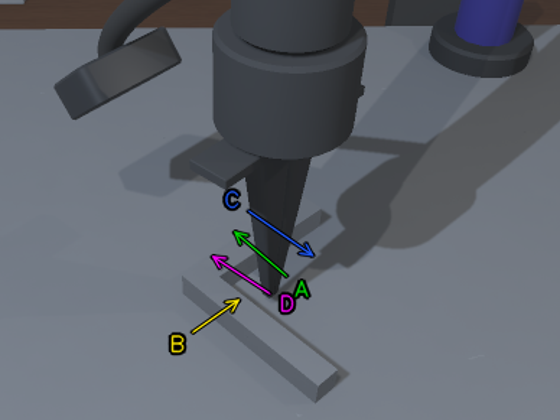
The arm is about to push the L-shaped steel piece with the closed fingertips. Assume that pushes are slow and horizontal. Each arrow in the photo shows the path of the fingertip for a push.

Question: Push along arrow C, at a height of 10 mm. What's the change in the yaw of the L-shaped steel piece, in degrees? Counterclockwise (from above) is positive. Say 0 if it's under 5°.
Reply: -26
